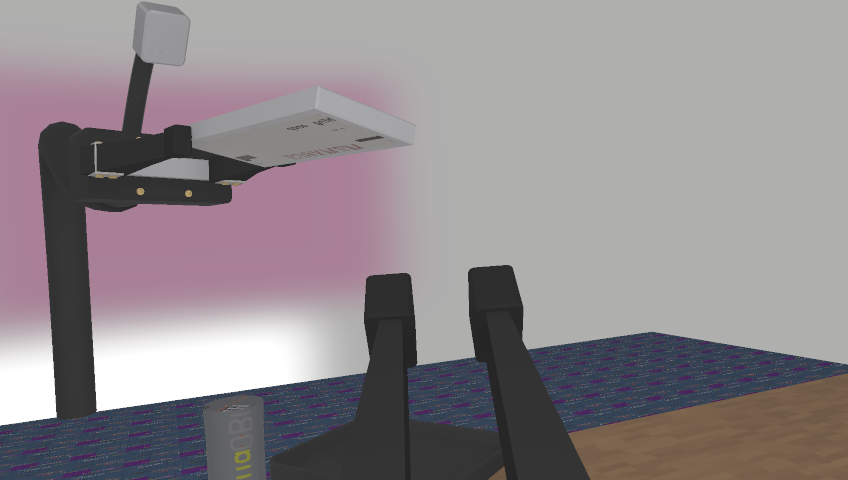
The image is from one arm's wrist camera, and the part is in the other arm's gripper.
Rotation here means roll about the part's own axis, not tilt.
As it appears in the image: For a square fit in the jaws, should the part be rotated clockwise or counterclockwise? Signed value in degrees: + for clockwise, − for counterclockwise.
-10
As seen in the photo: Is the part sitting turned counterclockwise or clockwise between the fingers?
Clockwise
